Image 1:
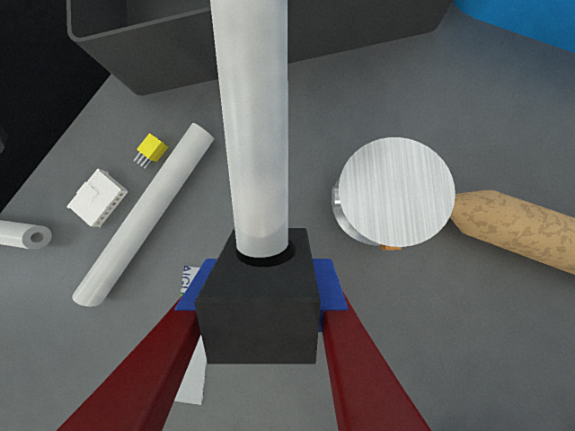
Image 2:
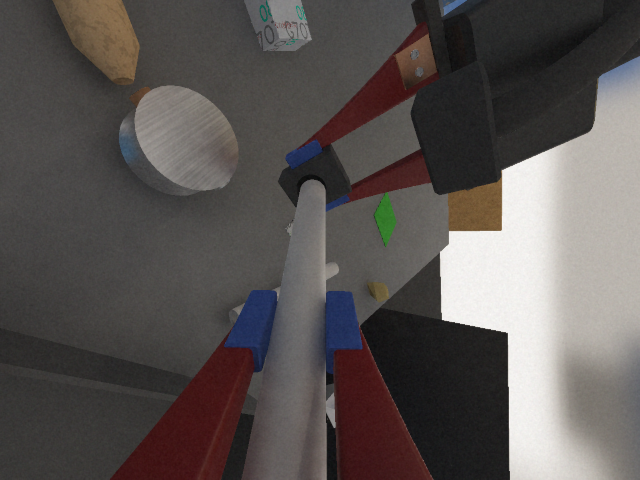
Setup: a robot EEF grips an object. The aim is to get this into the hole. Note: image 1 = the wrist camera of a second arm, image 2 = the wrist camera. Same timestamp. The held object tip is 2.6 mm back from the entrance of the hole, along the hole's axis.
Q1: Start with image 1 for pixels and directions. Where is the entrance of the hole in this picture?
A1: (266, 249)
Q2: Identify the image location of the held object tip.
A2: (262, 243)
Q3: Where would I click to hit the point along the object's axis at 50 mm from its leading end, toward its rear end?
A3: (252, 54)
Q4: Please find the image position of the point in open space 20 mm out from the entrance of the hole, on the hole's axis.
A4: (263, 190)
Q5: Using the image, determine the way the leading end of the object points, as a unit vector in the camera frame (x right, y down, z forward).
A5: [0.00, 0.92, 0.38]
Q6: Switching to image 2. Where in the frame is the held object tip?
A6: (312, 191)
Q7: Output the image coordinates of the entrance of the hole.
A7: (311, 189)
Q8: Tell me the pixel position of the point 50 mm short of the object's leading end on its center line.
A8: (308, 236)
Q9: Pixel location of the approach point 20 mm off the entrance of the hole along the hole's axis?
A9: (309, 203)
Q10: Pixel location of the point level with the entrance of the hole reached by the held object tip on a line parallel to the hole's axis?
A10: (312, 190)
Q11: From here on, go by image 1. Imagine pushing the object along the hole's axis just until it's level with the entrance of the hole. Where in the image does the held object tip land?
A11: (263, 250)
